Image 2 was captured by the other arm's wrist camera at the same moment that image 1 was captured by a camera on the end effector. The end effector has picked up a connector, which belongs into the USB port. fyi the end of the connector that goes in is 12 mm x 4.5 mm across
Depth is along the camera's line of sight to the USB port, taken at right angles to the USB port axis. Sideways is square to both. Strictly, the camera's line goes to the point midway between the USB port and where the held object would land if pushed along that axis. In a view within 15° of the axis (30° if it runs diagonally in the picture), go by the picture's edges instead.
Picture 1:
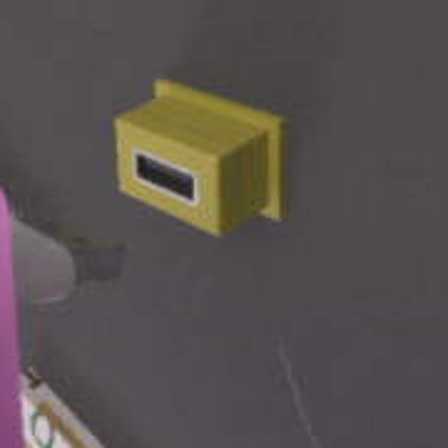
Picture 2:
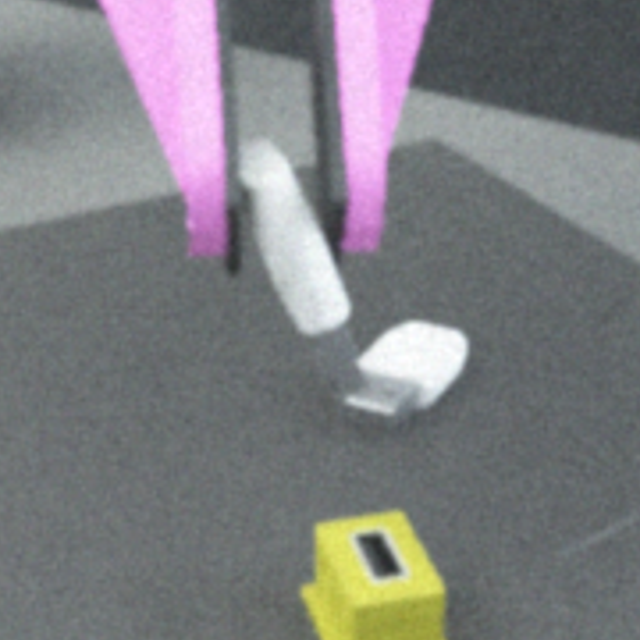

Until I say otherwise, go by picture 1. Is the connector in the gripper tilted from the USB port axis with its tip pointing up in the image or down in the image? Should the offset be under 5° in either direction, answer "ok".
down
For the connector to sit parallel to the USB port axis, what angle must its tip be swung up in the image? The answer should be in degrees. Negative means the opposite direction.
+14
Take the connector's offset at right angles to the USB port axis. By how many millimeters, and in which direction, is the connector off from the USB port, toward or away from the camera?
9 mm toward the camera
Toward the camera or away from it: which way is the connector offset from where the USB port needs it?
Toward
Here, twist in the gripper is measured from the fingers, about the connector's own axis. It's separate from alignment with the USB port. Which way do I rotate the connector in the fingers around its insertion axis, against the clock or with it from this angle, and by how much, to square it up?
With the clock, 11°
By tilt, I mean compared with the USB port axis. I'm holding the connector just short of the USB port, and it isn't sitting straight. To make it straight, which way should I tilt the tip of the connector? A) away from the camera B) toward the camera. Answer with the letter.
B
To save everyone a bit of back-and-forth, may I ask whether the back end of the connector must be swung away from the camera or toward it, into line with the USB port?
Away
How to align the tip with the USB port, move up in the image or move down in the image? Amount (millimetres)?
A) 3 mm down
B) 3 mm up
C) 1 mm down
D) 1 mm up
B
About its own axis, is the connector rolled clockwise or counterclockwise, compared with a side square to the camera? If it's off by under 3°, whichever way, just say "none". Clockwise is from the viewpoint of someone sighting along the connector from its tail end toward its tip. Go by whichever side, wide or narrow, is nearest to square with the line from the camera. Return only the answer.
clockwise
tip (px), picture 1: (91, 245)
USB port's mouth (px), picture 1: (164, 176)
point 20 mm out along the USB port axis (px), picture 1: (76, 226)
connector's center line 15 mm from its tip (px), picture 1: (13, 256)
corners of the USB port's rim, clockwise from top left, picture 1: (135, 151), (194, 176), (194, 202), (136, 176)
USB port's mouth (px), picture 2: (379, 555)
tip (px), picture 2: (344, 376)
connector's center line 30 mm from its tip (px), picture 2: (265, 183)
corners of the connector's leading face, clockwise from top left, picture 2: (318, 365), (346, 351), (370, 389), (341, 403)
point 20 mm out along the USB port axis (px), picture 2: (382, 437)
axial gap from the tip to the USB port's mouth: 25 mm
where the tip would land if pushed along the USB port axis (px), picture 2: (343, 527)
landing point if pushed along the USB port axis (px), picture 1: (206, 177)
